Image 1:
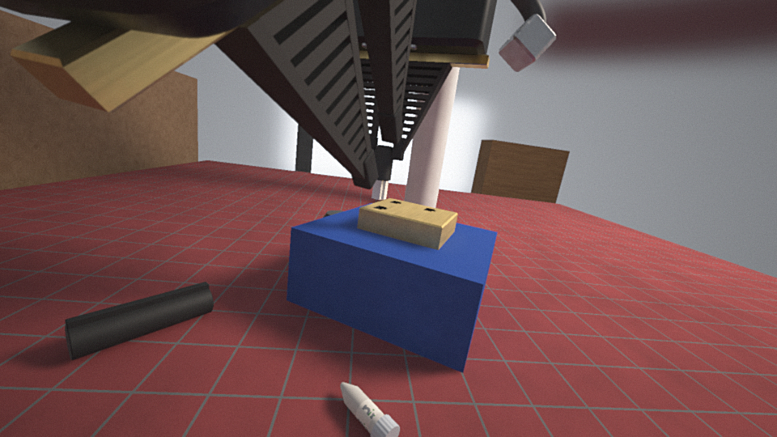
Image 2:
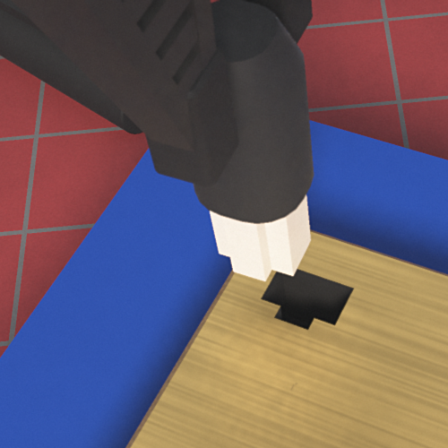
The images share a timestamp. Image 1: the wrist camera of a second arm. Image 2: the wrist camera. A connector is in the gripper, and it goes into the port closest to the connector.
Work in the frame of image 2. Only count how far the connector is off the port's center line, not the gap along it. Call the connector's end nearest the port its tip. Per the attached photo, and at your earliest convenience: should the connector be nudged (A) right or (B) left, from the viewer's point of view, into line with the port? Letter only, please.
A
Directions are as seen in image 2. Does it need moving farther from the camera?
No.
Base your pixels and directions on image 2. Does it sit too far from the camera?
Yes.
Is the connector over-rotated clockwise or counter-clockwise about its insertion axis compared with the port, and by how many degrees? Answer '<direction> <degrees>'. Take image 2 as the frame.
counter-clockwise 2
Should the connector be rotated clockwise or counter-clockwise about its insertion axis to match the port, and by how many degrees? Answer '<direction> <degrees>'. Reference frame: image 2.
clockwise 2
